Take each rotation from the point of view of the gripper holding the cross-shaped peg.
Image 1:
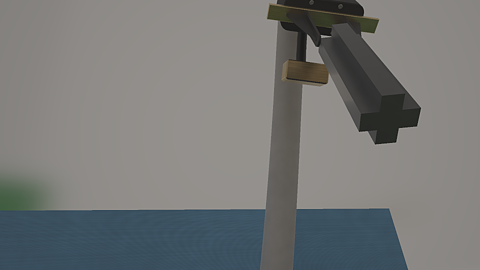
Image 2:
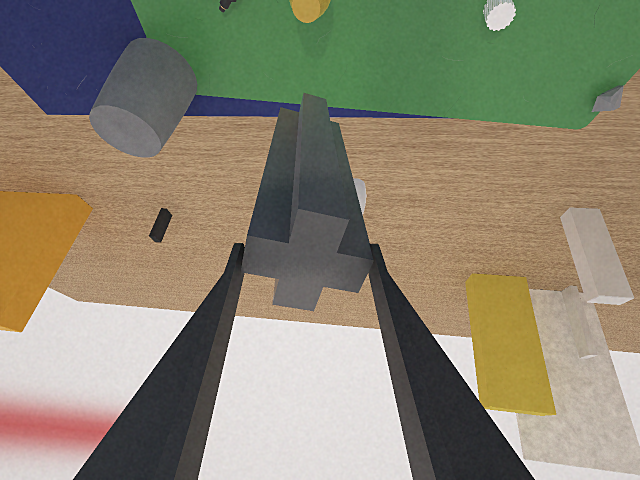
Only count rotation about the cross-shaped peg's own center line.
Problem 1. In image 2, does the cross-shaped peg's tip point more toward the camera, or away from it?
away

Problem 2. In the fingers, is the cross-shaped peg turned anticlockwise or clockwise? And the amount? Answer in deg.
13.8° clockwise
